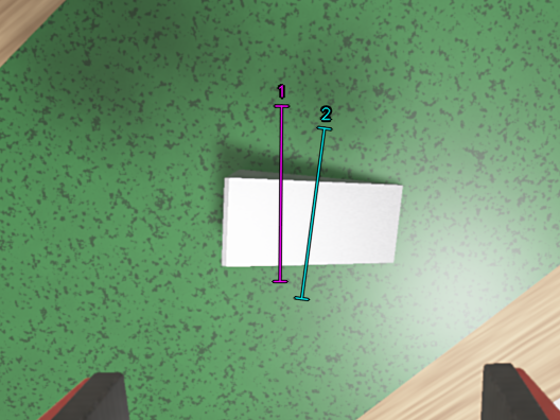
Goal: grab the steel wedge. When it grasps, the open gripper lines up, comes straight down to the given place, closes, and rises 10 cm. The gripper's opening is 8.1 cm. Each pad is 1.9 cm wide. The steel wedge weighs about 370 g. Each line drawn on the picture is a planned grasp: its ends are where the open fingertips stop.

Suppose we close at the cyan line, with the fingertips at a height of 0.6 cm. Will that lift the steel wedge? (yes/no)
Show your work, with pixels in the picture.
Open fingertips: (301, 298) and (324, 128)
Way in: clear.
The fingers overlap it by 1.5 cm from their tips.
Width at the pads: 3.7 cm
Once gripped, the pads press on it head-on.
Weight: about 370 g
Center of mass: (294, 218), 0.8 cm horizontally from the middle of where it's gripped
The pads can hold that.
Answer: yes
